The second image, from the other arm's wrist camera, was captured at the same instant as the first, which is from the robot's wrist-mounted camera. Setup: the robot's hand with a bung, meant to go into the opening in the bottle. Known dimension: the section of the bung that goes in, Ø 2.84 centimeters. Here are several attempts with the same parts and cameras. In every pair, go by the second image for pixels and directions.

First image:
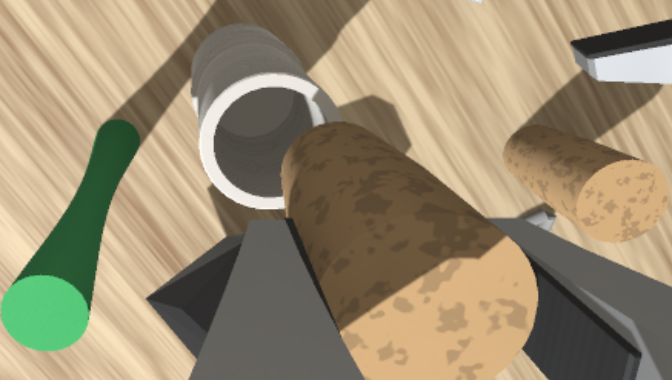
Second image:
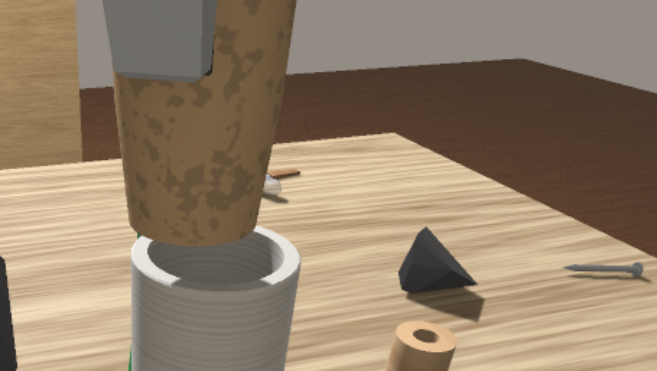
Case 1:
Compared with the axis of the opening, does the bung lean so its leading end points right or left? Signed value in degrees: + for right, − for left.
1

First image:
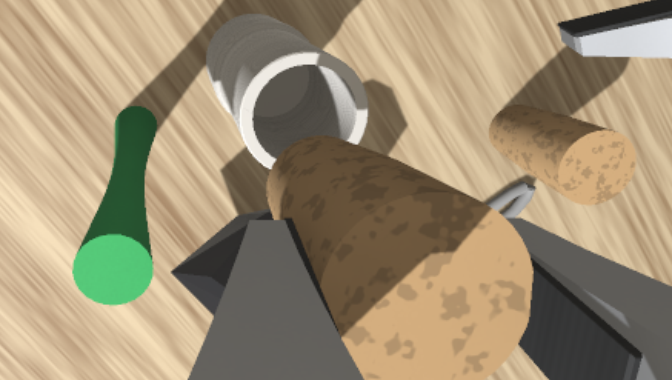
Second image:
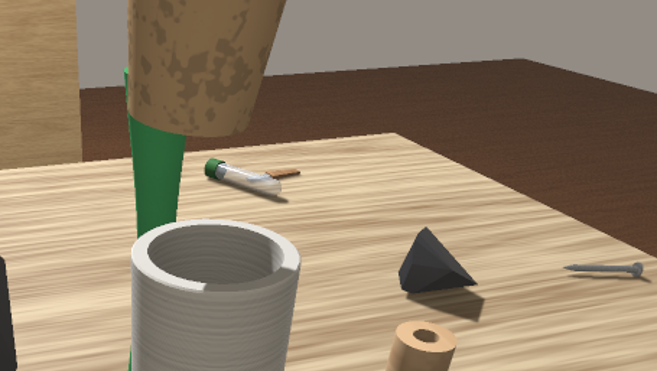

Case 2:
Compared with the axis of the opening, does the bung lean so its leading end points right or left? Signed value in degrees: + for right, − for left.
-6

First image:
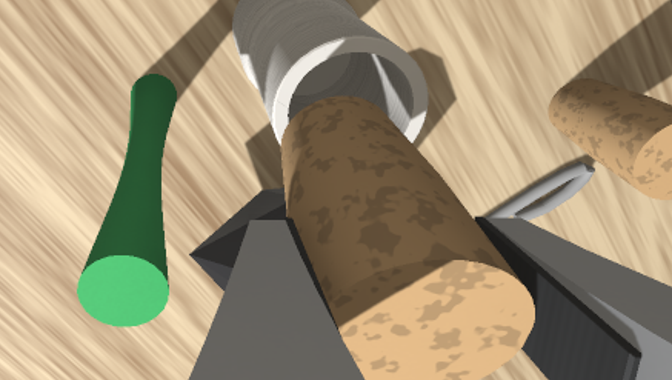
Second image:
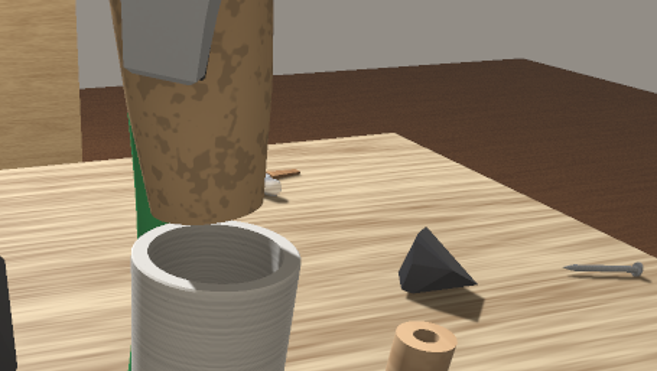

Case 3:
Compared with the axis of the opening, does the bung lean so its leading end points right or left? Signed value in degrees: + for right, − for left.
8

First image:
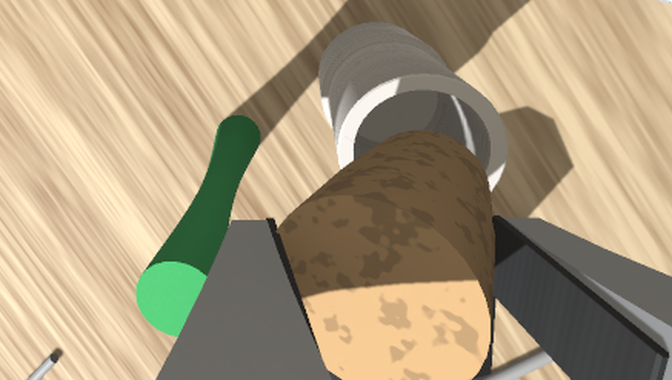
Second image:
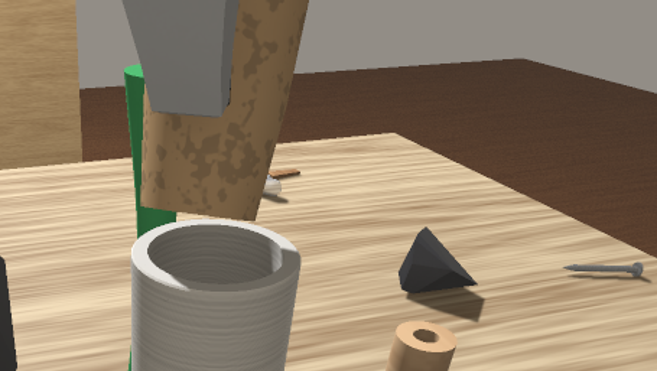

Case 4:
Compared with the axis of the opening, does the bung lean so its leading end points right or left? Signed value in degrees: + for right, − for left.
-5

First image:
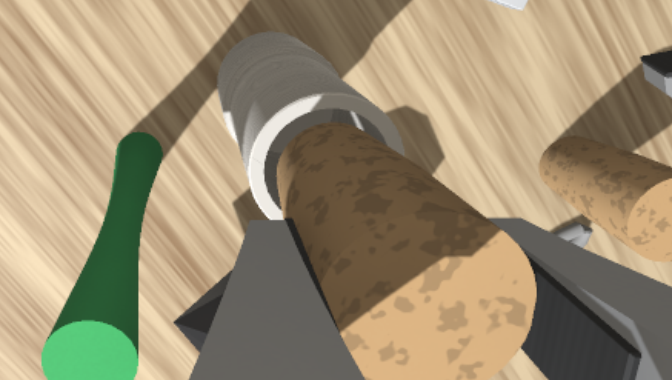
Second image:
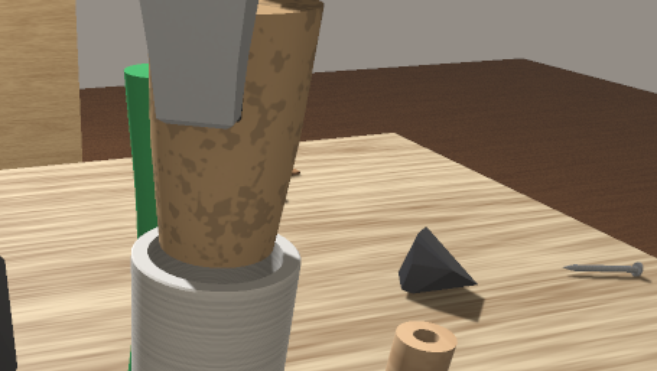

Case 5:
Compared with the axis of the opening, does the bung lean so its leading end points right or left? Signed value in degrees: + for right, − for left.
0
